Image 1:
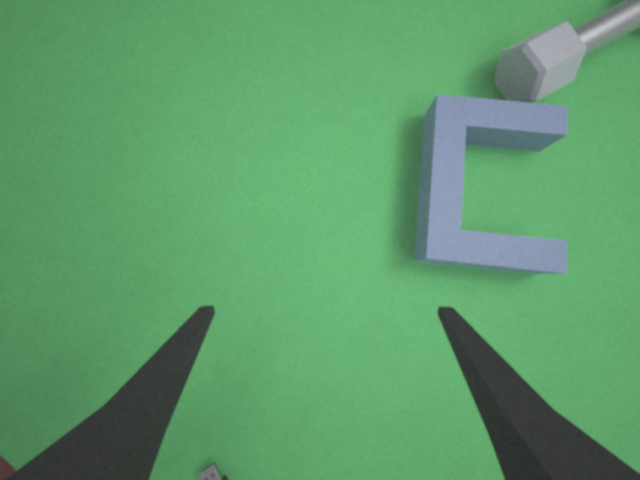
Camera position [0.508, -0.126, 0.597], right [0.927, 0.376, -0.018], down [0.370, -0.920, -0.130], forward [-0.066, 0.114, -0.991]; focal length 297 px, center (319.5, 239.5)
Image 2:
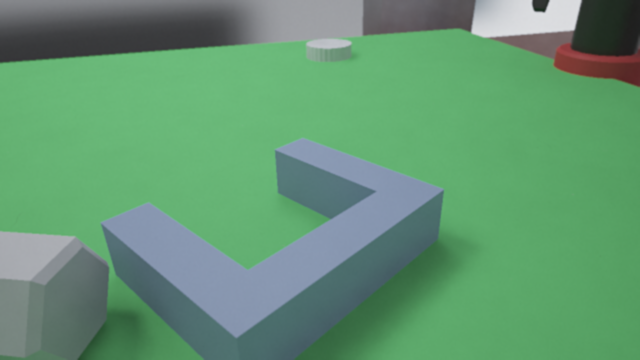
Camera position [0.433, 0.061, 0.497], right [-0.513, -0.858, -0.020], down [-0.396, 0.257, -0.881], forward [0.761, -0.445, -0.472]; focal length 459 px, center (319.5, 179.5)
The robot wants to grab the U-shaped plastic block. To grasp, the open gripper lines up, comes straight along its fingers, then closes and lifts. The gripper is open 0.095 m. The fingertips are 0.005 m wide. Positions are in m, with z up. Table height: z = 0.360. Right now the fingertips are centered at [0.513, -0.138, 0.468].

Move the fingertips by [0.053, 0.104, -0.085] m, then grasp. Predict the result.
It's held firmly, and lifts cleanly.

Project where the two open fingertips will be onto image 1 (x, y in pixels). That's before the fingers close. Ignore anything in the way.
[379, 192] and [509, 191]
